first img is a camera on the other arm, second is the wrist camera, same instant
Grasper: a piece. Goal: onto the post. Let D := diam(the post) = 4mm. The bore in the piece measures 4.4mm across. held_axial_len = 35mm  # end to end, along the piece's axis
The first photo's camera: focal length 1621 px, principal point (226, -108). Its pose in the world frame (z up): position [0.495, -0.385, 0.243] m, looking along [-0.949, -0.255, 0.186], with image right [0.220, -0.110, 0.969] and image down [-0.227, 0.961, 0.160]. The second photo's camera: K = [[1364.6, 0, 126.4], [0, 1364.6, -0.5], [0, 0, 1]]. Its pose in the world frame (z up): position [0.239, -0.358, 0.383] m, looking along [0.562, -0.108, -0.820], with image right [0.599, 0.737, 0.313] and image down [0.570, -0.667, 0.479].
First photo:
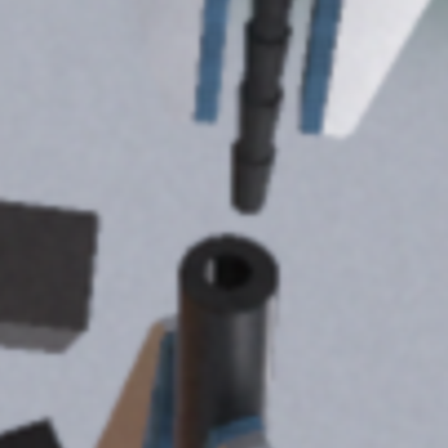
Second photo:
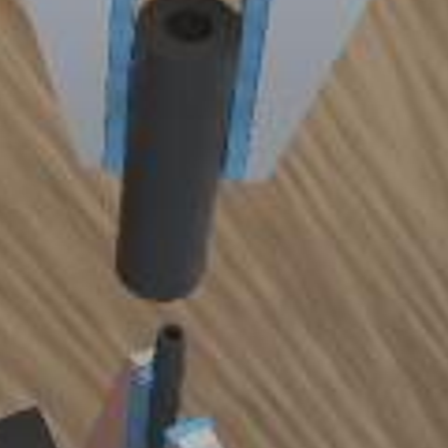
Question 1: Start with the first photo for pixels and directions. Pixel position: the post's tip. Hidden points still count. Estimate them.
(247, 202)
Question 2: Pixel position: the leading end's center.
(228, 271)
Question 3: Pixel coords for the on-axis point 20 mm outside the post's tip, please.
(230, 343)
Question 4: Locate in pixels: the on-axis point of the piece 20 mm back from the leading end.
(222, 400)
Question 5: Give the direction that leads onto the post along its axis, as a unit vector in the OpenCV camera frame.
[0.07, -0.79, -0.60]
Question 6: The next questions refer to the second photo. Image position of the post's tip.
(171, 334)
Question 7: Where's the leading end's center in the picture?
(159, 266)
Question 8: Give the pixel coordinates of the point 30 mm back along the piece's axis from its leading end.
(184, 67)
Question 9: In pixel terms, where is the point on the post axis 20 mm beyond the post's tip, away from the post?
(184, 216)
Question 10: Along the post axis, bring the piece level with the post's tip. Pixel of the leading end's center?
(153, 333)
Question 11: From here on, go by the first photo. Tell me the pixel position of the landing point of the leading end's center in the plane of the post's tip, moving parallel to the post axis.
(238, 185)
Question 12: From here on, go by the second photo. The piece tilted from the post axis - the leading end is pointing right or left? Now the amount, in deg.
left, 1°
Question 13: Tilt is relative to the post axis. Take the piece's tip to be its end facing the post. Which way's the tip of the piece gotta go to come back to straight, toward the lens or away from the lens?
Toward
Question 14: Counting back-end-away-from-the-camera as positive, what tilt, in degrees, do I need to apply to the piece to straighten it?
2 degrees
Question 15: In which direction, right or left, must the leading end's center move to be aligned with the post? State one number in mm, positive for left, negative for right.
-2.1
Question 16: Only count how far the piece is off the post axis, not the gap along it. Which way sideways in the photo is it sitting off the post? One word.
left
